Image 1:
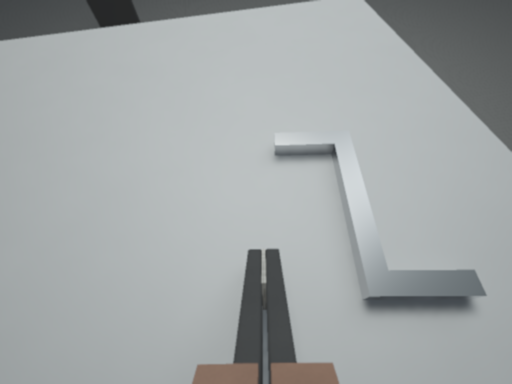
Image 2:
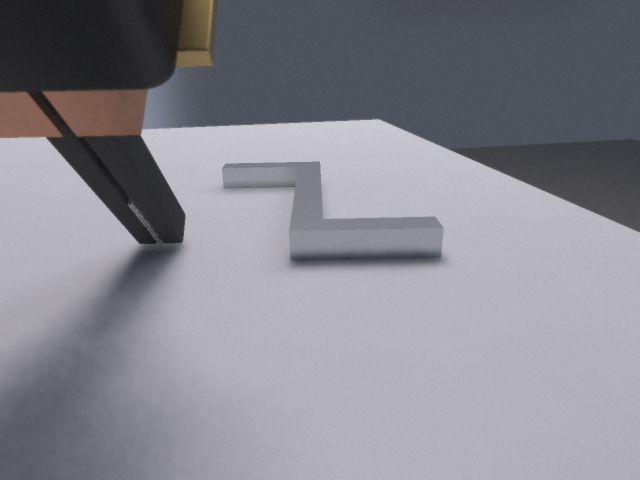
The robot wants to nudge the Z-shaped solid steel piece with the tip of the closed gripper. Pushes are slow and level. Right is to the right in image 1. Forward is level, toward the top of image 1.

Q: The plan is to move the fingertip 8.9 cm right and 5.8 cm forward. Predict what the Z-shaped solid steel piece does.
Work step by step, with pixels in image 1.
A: The push goes from [263, 259] to [370, 187].
In image 1, it goes mostly right.
The center of mass is at [354, 201].
The push's line passes through the center of mass.
Pushing right, through the center of mass, slides it with almost no turn.
Answer: It slides along with almost no turn.

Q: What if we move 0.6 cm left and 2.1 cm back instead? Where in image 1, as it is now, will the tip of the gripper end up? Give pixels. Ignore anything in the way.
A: [255, 290]

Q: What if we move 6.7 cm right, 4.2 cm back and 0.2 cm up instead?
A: [376, 326]

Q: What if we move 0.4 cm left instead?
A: [258, 259]

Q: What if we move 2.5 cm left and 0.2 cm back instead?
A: [228, 261]
